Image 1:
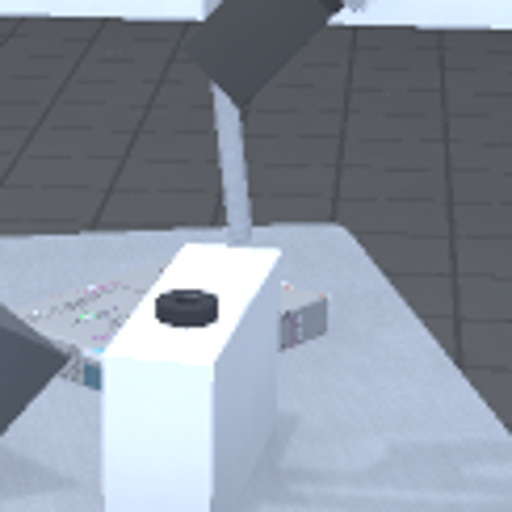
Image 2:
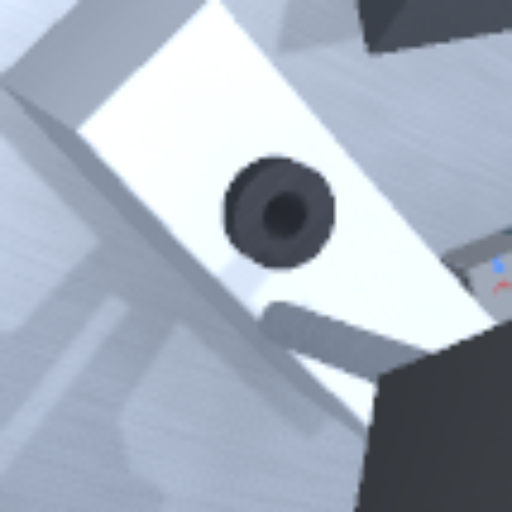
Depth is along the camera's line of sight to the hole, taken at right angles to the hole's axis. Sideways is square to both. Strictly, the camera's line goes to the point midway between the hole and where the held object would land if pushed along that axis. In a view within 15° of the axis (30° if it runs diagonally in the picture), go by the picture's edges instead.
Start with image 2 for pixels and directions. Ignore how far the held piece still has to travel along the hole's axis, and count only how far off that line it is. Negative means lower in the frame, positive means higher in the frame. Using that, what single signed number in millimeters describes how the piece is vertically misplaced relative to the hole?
-13.9 mm
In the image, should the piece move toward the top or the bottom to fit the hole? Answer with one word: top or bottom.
top
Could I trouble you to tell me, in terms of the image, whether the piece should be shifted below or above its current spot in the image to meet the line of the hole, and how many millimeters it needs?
Above, 13.9 mm
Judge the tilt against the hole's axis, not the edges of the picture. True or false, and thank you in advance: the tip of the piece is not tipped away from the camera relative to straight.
True
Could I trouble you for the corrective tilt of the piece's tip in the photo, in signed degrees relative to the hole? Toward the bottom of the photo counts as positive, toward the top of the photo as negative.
-7°
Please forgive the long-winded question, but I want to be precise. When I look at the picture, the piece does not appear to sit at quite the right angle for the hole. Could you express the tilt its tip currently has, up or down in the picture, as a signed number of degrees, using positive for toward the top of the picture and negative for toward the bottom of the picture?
-7°
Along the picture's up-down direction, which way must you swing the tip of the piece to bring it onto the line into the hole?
Upward
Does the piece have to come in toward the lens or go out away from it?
out
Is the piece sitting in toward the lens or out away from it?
in
